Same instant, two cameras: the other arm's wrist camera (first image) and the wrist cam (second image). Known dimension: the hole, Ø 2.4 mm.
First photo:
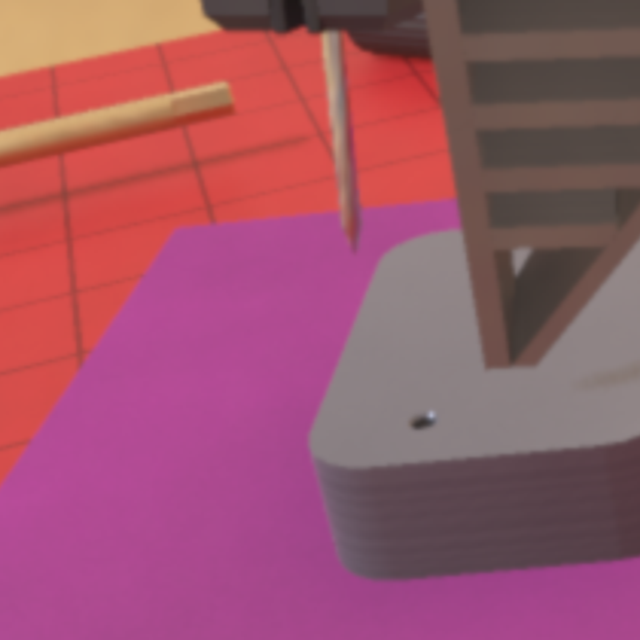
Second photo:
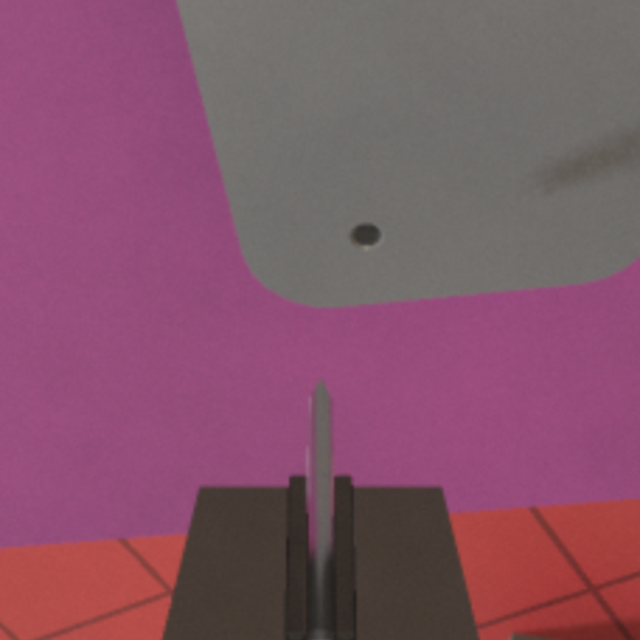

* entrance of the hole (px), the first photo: (423, 421)
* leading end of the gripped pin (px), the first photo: (354, 254)
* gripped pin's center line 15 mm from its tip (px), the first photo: (338, 88)
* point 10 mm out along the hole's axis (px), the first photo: (402, 327)
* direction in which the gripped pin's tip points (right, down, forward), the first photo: [0.03, 0.94, 0.33]
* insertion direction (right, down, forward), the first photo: [0.12, 0.88, 0.47]
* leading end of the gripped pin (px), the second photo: (320, 380)
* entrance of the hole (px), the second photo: (367, 236)
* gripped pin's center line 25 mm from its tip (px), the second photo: (320, 591)
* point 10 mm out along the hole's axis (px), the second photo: (362, 315)
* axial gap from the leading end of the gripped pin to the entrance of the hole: 18 mm
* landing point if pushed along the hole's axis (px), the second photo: (331, 236)
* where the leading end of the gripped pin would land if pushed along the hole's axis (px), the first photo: (393, 421)
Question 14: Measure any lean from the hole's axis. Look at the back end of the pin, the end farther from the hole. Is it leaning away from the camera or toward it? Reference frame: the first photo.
Away
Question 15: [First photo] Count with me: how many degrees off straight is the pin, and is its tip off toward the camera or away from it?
8 degrees, toward the camera.
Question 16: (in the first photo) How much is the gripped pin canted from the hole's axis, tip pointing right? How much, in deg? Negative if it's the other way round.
-7
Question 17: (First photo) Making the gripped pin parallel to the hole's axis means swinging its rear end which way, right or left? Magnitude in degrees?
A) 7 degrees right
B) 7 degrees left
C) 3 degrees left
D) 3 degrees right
B
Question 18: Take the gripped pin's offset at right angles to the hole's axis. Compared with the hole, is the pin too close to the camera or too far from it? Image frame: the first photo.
Too far
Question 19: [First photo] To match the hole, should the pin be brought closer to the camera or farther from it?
Closer
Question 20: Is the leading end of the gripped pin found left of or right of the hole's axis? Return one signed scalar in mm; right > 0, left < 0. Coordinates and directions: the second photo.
-3
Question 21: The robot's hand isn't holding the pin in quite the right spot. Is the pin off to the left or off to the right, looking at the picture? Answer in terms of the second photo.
It's off to the left.
